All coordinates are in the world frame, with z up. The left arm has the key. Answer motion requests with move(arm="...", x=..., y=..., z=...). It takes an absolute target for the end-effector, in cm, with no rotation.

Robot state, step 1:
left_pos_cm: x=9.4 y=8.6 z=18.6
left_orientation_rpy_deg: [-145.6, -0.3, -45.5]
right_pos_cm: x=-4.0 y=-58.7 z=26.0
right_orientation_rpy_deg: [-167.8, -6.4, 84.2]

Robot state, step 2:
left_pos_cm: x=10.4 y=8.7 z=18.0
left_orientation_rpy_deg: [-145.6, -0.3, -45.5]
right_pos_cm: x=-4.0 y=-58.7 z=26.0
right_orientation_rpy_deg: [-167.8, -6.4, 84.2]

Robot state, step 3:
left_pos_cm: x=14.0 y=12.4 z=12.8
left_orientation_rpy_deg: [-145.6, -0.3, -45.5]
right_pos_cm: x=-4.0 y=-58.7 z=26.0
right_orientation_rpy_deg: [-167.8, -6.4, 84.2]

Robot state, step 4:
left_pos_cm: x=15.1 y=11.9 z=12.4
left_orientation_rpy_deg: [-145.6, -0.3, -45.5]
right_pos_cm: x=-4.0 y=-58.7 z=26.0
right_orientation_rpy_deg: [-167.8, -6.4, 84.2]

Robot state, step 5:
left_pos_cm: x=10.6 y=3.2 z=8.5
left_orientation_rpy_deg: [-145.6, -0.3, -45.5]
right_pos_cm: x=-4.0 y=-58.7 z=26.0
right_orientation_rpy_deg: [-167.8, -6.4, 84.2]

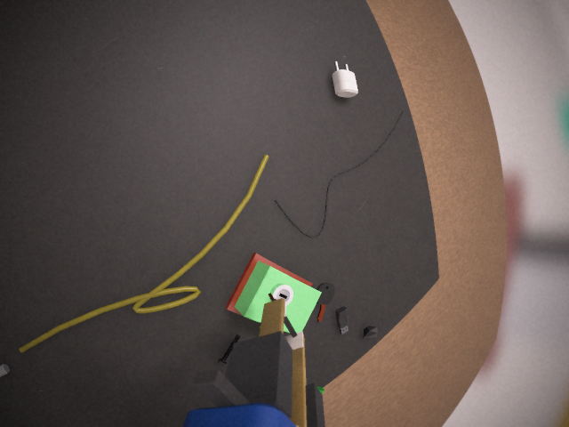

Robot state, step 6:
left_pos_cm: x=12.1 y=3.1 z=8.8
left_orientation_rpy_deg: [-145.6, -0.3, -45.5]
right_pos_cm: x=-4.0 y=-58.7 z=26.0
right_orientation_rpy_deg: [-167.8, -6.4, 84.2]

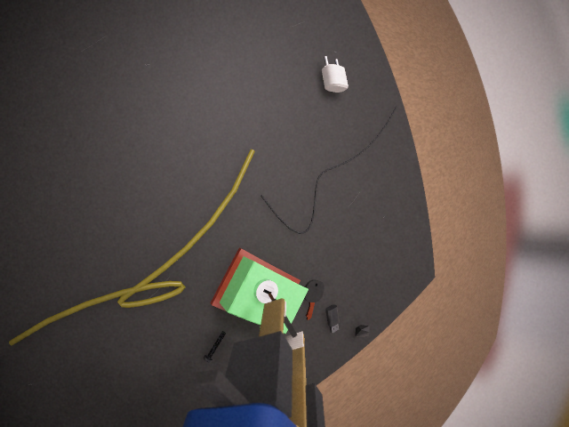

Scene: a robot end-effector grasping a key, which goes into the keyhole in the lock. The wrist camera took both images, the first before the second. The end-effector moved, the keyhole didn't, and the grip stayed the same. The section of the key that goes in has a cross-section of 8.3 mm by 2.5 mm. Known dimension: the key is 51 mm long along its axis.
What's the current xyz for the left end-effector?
x=12.1 y=3.1 z=8.8
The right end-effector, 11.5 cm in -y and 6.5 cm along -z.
move(arm="right", x=-4.0, y=-70.2, z=19.5)
